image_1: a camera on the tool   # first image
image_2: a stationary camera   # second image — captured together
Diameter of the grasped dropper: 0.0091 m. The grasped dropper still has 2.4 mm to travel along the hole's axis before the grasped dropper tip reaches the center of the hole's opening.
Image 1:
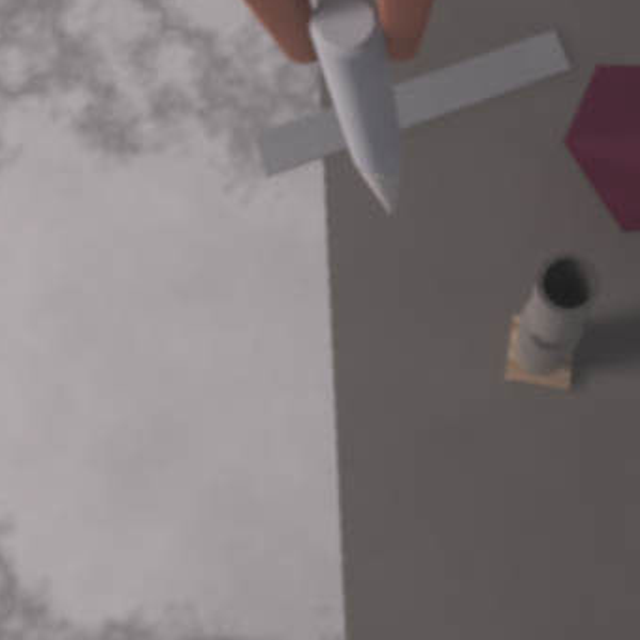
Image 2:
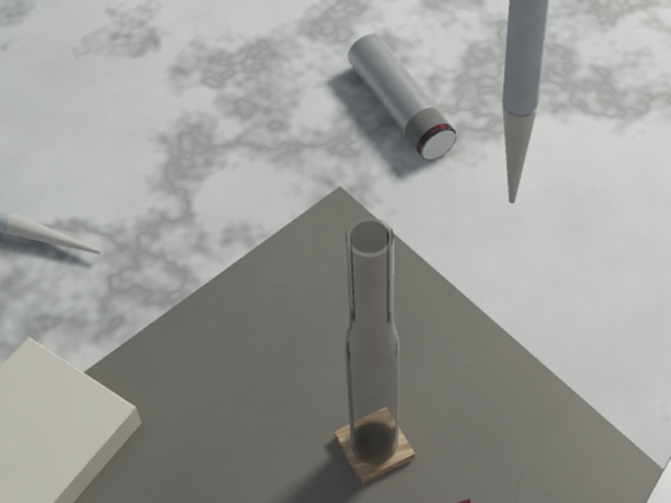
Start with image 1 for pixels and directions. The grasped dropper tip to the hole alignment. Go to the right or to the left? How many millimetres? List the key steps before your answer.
Leading end at (391, 209), hole at (568, 283)
Gap along the axis ≈ 2.4 mm
Pushed straight in, it lands at (392, 212)
Its miss has a component of 175.2 px to the left
Scale that way ≈ 4.58 px/mm
Offset = 175.2 / 4.58 = 38.3 mm
=> right, 38.3 mm
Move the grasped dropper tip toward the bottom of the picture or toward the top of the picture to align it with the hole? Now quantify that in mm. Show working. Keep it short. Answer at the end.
Leading end at (391, 209), hole at (568, 283)
Gap along the axis ≈ 2.4 mm
Pushed straight in, it lands at (392, 212)
Its miss has a component of 71.7 px toward the top of the picture
Scale that way ≈ 4.5 px/mm
Offset = 71.7 / 4.5 = 15.9 mm
=> down, 15.9 mm
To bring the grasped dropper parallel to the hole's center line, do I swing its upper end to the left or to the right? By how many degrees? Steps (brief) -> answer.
Leading end at (391, 209)
50 mm back along its center line: (374, 139)
If it were straight, that would be at (363, 138)
The difference has a component of 11.5 px to the right
At about 5.84 px/mm, that's 11.5 / 5.84 = 2.0 mm
Its upper end leans asin(2.0 / 50) = 2° that way, so its leading end points to the left
=> left, 2°
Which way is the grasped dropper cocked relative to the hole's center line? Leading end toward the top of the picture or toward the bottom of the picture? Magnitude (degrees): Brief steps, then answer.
Leading end at (391, 209)
50 mm back along its center line: (374, 139)
If it were straight, that would be at (363, 138)
The difference has a component of 1.1 px toward the bottom of the picture
At about 5.56 px/mm, that's 1.1 / 5.56 = 0.2 mm
Its upper end leans asin(0.2 / 50) = 0° that way
=> 0°
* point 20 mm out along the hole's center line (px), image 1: (575, 265)
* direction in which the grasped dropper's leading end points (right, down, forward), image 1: [-0.03, 0.30, 0.95]
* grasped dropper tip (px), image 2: (511, 200)
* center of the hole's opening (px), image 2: (369, 236)
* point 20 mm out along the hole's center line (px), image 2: (368, 193)
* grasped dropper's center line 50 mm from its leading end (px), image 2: (522, 83)
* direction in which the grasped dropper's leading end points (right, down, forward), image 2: [0.07, 0.55, 0.83]
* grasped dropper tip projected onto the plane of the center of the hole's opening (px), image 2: (511, 205)
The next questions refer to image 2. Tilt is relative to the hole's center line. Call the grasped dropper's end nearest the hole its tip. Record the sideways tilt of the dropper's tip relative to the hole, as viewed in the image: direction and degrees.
Right, 2°
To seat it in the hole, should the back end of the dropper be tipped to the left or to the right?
right
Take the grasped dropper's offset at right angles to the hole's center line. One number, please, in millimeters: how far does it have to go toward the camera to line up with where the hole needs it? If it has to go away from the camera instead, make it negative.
+13.6 mm
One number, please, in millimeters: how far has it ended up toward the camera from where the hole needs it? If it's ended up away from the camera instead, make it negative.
-13.6 mm
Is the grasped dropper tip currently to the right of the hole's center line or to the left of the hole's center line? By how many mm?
right, 39.2 mm
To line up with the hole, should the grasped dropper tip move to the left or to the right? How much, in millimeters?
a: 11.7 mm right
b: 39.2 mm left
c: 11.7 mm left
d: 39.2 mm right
b
